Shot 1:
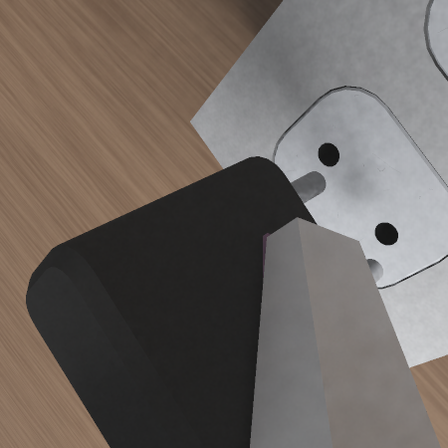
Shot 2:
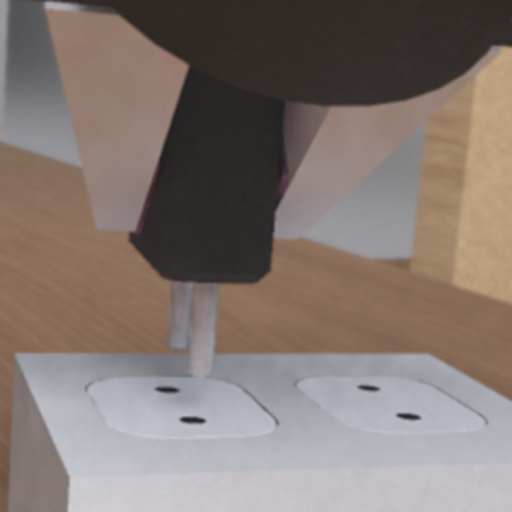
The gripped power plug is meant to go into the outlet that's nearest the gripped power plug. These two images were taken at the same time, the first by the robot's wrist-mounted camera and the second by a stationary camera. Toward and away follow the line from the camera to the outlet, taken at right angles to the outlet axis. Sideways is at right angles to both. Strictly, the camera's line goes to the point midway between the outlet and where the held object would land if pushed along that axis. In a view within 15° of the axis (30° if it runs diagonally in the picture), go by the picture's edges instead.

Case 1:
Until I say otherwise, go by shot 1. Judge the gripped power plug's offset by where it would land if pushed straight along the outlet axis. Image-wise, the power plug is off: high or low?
Low
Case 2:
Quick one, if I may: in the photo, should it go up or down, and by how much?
Up, 4 mm
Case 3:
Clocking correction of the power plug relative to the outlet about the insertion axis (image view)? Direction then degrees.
CCW 3 deg
